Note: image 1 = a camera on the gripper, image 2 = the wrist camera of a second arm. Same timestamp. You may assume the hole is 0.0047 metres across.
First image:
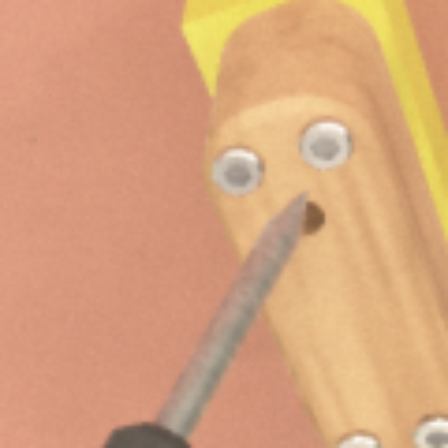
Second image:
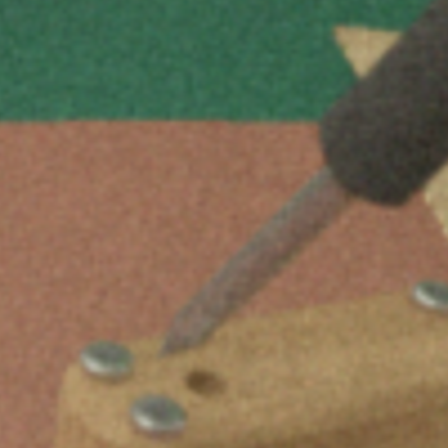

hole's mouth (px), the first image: (302, 218)
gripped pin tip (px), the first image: (306, 191)
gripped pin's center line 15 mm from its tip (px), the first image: (243, 302)
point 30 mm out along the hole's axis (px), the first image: (289, 401)
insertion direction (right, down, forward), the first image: [0.17, -0.69, 0.71]
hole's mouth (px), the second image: (206, 383)
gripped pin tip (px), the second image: (159, 358)
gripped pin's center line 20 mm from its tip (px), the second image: (273, 248)
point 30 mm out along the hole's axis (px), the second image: (257, 110)
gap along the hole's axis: 2.6 mm
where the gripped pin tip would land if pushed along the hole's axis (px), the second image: (155, 380)
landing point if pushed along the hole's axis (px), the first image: (306, 177)

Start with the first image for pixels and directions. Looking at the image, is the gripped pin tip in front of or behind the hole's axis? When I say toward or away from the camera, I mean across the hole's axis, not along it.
in front

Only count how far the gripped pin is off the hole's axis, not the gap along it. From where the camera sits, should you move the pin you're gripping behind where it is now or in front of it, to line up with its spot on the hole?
Behind

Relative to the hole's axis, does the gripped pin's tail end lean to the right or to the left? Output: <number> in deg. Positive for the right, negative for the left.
-21

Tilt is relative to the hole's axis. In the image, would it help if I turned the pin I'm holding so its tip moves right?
No

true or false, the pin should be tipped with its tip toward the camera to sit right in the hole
false

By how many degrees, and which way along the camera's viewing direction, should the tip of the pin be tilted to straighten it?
21° away from the camera

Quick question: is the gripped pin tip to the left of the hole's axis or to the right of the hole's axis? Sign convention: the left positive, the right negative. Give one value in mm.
-0.1

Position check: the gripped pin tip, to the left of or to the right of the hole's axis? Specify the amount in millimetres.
0.1 mm right
